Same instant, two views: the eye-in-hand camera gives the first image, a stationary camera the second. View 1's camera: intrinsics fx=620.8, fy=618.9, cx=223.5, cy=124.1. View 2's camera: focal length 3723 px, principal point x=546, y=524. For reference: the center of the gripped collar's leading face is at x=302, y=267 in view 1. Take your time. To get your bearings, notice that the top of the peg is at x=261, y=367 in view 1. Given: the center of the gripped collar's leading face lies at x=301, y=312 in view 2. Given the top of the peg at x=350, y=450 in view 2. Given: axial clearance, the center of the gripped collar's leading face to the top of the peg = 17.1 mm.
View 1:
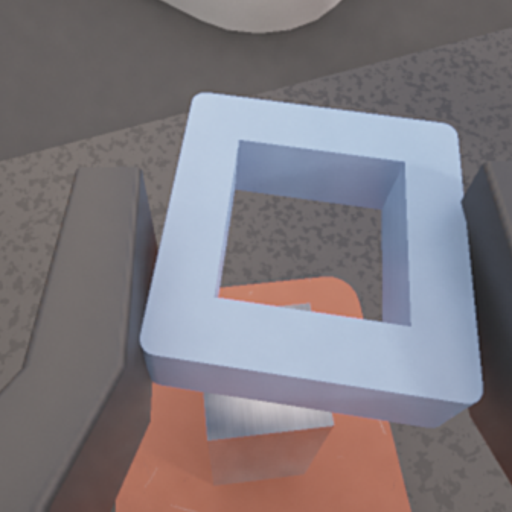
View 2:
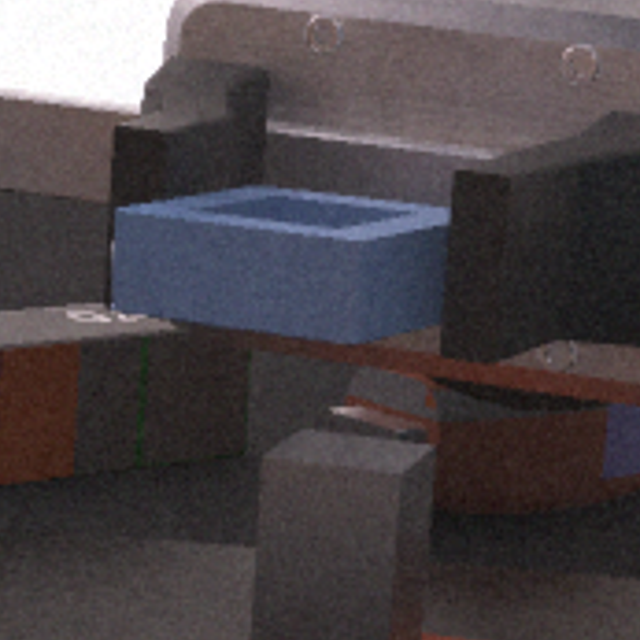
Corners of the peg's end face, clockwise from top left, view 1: x=196, y=315, x=309, y=303, x=334, y=425, x=207, y=440
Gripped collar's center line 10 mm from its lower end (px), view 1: x=314, y=231
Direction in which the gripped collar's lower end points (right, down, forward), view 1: [-0.03, 0.59, 0.81]
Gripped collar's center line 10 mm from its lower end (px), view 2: x=305, y=226
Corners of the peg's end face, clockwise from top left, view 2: x=262, y=456, x=302, y=428, x=436, y=445, x=401, y=474
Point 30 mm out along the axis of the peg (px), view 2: x=368, y=199
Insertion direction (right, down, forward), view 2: [-0.08, 0.97, 0.24]
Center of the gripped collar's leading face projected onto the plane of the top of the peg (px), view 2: x=291, y=456
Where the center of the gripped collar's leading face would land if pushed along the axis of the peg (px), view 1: x=291, y=317
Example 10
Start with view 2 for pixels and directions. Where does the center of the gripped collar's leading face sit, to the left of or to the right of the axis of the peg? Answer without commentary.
Left
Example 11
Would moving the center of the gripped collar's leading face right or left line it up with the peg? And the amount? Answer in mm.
Right, 6.8 mm
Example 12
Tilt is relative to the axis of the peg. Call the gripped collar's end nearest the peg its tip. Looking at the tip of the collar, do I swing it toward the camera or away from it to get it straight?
Away
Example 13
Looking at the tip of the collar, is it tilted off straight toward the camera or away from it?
Toward
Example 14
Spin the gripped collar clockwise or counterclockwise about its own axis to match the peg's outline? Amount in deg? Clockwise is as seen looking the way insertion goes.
Counterclockwise, 14°
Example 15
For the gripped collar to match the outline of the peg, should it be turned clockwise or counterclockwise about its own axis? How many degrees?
Counterclockwise, 14°
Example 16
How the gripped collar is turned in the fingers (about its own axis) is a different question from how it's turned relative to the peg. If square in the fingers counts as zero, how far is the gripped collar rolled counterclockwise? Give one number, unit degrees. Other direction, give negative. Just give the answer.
-9
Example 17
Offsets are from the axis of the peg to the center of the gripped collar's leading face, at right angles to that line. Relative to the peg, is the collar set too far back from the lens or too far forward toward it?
Too far forward toward the lens, 5.0 mm.
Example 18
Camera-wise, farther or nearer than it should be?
Nearer
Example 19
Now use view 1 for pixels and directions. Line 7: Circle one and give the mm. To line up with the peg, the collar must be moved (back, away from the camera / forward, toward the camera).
Forward, toward the camera, 8.0 mm
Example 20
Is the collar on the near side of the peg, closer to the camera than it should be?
No
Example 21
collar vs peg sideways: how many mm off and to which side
2.8 mm, right
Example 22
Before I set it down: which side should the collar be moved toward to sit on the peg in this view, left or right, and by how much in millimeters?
Left, 2.8 millimeters
